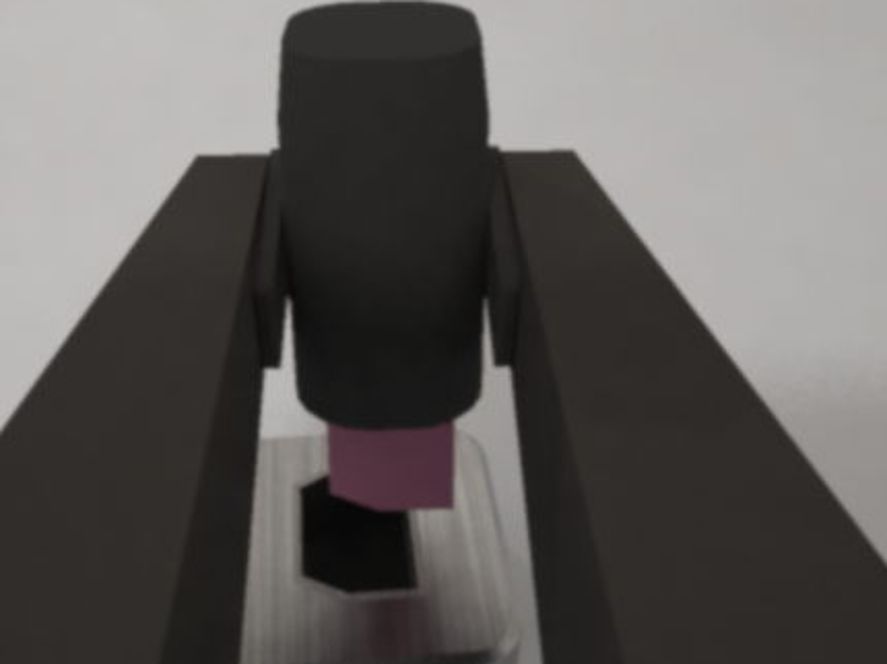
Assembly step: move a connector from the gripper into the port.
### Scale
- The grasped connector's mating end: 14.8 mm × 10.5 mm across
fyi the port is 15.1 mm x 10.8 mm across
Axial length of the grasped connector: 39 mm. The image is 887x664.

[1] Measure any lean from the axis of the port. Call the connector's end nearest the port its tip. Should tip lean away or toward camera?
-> away

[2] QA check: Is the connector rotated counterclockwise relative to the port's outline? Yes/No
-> No

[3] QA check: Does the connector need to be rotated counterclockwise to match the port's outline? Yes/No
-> Yes

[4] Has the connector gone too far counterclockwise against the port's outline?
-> No

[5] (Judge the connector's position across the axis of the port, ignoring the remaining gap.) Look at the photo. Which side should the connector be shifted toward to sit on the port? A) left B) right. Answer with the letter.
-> A

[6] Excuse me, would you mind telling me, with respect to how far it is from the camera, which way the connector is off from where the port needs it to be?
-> Too near the camera

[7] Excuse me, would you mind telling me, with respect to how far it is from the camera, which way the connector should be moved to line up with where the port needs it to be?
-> Farther from the camera

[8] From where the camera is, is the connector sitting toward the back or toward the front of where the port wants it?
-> front
